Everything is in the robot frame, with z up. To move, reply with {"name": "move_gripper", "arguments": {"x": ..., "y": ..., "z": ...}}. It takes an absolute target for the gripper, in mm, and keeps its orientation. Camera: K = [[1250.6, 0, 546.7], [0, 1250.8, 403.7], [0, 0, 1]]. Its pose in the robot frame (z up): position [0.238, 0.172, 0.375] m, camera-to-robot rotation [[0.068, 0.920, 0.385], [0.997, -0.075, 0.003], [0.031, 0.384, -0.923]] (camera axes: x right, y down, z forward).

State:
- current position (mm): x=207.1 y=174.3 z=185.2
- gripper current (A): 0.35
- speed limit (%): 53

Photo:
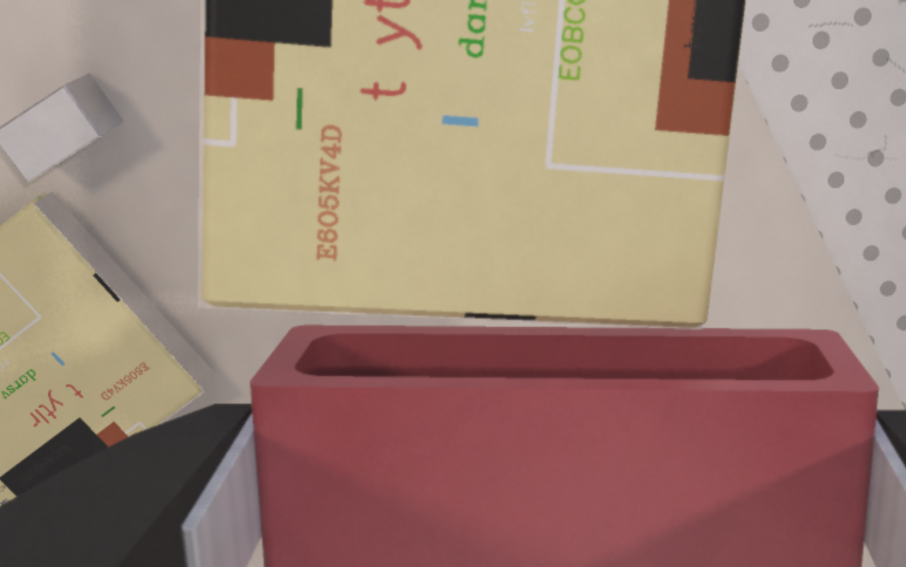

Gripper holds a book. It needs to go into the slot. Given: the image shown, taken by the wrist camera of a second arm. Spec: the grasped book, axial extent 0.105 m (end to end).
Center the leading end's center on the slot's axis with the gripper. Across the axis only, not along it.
{"name": "move_gripper", "arguments": {"x": 208.3, "y": 190.2, "z": 184.6}}
